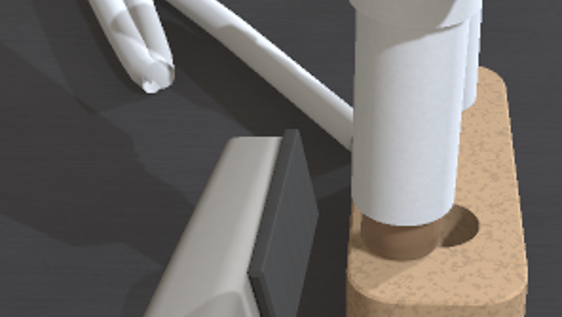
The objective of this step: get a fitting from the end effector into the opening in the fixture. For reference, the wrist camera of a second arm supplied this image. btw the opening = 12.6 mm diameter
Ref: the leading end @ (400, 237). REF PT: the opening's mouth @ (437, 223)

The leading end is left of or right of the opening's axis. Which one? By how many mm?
Left, 5.4 mm
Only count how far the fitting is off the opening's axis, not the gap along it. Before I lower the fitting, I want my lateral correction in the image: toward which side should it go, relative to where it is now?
The right.
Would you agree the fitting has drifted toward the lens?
Yes
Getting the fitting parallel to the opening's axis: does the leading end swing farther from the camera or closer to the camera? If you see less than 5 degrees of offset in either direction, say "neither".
neither
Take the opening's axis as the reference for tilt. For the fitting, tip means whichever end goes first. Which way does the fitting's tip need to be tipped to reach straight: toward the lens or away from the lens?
Toward the lens, by 3.8°.
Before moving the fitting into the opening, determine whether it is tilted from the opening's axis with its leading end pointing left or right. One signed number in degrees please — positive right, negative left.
-1.2
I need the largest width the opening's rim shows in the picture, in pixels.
84 px
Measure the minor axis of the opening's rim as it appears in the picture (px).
46 px
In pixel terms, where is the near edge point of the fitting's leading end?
(399, 261)
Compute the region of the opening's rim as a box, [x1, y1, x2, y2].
[395, 201, 479, 247]
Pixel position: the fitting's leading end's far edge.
(402, 214)
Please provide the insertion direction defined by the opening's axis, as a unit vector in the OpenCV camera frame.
[-0.11, 0.83, 0.54]
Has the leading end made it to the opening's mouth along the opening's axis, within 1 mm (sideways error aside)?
Yes
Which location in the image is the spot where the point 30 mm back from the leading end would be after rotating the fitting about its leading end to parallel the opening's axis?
(406, 53)
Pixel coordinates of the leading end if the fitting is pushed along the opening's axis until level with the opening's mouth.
(400, 240)
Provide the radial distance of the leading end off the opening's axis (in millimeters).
7.1 mm
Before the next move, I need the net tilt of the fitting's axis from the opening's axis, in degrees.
4.0 degrees
